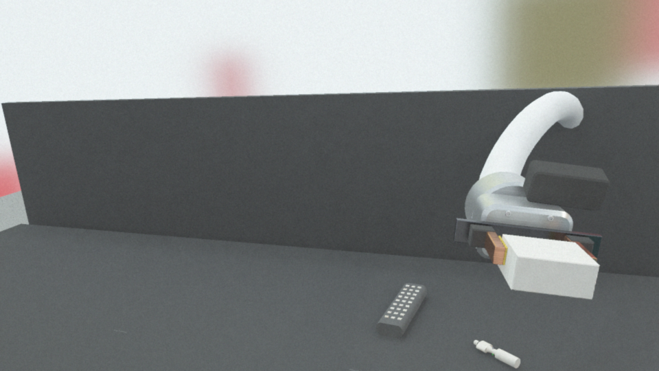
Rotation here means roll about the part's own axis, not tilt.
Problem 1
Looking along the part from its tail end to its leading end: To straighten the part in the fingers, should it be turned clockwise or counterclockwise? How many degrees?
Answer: 0°
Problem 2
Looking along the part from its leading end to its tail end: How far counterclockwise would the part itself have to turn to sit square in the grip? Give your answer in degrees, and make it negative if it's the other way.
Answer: 0
